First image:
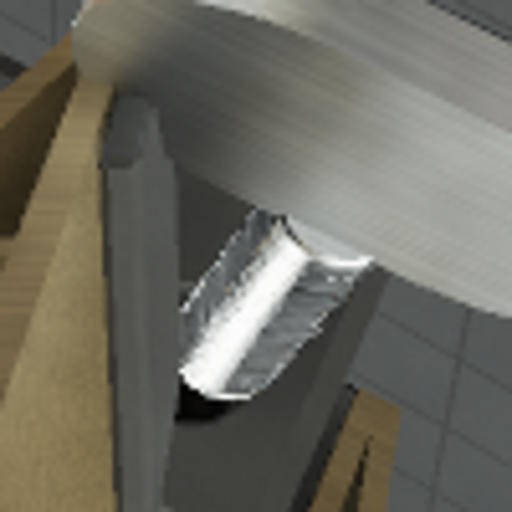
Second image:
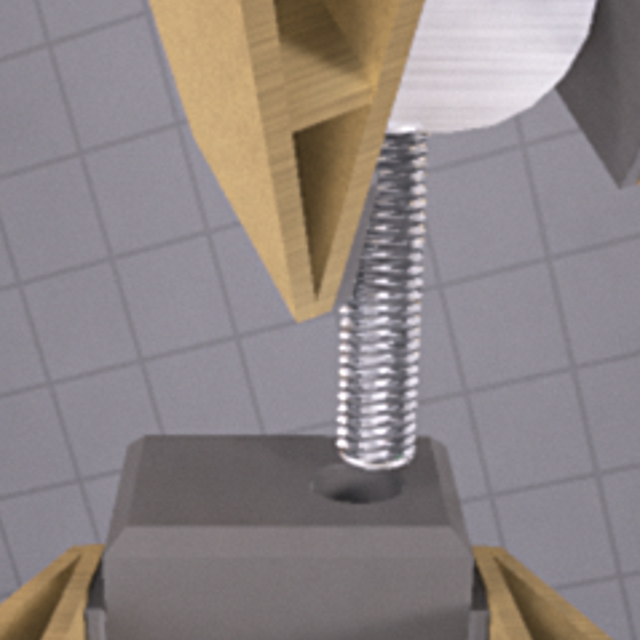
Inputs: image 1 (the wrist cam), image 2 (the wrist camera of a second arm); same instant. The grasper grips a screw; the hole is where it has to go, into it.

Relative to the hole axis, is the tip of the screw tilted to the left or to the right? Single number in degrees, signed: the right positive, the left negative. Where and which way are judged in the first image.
0
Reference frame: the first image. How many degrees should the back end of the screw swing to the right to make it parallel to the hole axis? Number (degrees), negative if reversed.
0
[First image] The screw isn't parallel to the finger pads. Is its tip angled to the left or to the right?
Left
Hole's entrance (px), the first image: (189, 353)
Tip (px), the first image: (227, 344)
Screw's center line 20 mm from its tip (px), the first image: (315, 235)
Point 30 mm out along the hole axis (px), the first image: (321, 182)
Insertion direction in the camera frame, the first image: [-0.31, 0.33, 0.89]
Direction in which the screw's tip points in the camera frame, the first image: [-0.31, 0.33, 0.89]
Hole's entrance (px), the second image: (357, 482)
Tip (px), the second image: (376, 454)
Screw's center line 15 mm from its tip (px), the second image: (382, 266)
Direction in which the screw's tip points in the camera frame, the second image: [-0.01, 0.88, 0.48]
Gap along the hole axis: 0.2 cm
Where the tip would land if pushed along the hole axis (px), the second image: (375, 479)
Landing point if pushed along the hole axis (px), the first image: (219, 354)
